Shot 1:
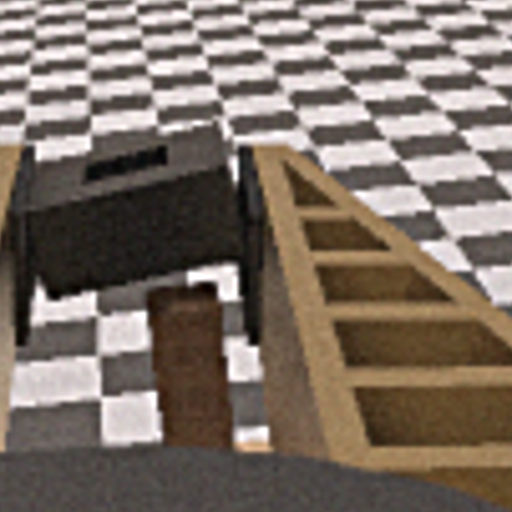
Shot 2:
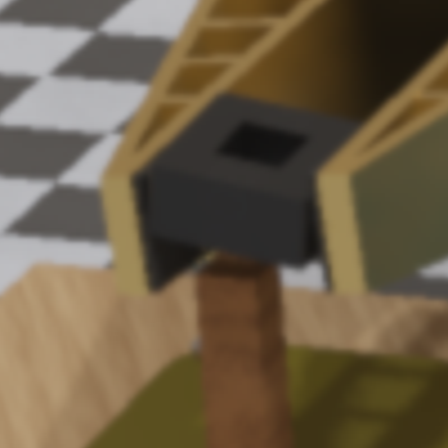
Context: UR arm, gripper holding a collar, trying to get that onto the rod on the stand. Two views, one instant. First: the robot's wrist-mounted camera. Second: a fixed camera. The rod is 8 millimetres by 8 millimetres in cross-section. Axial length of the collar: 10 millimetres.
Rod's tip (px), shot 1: [181, 297]
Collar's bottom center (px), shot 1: [148, 250]
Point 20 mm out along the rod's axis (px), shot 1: [161, 122]
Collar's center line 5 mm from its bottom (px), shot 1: [136, 206]
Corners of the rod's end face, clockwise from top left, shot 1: [143, 288], [215, 279], [221, 307], [146, 316]
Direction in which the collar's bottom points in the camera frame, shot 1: [0.24, 0.94, 0.24]
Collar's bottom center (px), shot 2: [260, 215]
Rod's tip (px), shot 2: [237, 265]
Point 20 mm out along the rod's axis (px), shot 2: [226, 113]
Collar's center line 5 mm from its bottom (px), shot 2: [261, 179]
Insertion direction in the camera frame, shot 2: [0.04, 0.95, 0.30]
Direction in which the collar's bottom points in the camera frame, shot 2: [-0.06, 0.91, 0.40]
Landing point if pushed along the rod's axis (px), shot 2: [263, 263]
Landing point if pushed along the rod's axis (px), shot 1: [154, 304]

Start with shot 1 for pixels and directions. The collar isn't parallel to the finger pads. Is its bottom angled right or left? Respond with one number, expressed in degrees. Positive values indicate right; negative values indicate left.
14

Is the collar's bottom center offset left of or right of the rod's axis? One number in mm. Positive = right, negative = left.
-3

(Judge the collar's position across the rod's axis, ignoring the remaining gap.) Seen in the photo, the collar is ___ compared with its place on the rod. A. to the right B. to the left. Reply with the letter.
B

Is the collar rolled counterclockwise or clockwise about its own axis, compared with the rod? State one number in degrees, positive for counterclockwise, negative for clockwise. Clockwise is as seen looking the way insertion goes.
-2

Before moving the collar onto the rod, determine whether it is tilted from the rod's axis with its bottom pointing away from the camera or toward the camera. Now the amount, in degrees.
Toward, 4°

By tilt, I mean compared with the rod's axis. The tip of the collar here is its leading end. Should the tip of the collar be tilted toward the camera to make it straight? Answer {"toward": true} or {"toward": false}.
{"toward": false}

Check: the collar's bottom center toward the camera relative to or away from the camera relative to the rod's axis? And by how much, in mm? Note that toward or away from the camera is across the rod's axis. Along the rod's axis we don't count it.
Toward, 1 mm

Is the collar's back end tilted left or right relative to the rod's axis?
Left

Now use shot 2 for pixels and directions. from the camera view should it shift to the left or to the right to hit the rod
to the left

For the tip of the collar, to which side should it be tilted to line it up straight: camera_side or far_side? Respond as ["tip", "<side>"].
["tip", "camera_side"]

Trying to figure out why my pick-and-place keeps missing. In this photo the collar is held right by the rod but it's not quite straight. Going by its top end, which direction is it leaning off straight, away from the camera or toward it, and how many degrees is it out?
Toward the camera, 7°
